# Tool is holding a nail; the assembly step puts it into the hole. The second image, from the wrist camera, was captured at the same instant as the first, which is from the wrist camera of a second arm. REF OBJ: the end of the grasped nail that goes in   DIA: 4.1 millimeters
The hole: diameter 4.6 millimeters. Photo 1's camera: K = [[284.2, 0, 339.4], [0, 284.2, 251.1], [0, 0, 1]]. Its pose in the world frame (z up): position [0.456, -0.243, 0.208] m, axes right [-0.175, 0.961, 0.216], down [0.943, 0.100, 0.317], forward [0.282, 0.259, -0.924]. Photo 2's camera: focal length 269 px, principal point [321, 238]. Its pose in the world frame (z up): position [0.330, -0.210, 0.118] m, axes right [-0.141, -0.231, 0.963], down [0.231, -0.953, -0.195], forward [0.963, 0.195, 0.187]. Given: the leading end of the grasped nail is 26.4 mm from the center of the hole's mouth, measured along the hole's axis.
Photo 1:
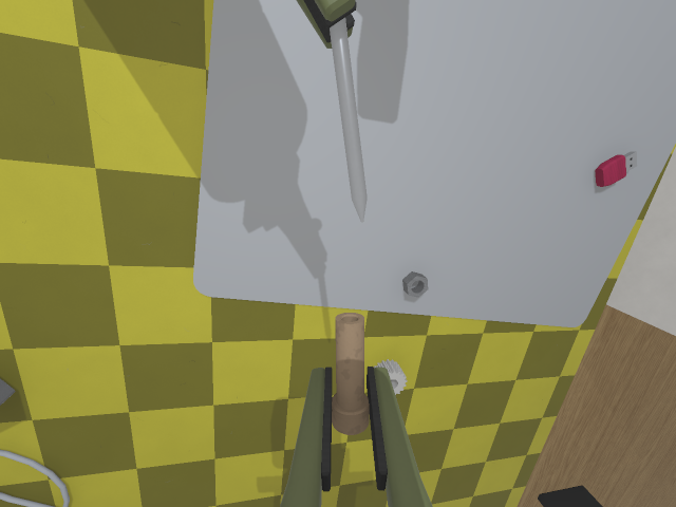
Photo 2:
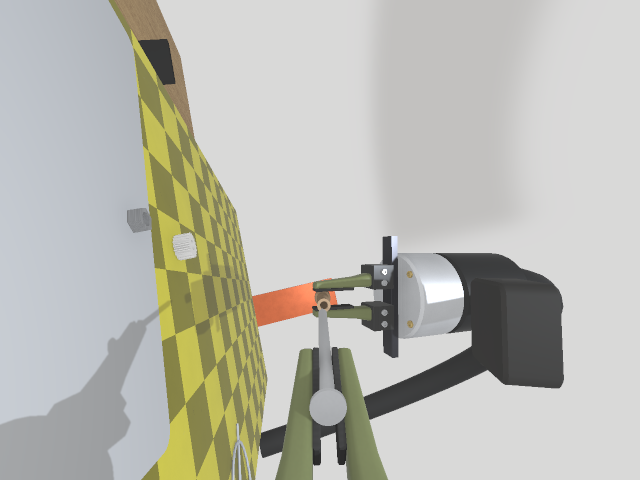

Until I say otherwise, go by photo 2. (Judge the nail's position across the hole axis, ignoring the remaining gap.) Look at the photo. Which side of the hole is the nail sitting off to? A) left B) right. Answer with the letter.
A

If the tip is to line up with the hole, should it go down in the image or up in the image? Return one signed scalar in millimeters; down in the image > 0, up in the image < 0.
+3

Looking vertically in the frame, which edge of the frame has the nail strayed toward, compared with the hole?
The top edge

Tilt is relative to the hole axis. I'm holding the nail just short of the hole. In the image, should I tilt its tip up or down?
Down

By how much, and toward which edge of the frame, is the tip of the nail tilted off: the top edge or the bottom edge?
7° toward the top edge
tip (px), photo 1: [362, 222]
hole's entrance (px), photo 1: [349, 318]
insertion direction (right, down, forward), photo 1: [0.01, 0.98, 0.17]
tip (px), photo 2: [322, 308]
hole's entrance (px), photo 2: [323, 305]
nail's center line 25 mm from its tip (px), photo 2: [323, 329]
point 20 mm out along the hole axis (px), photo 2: [325, 313]
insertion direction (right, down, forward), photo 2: [-0.02, 0.05, 1.00]
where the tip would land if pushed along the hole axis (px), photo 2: [321, 299]
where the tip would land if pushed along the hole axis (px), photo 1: [361, 315]
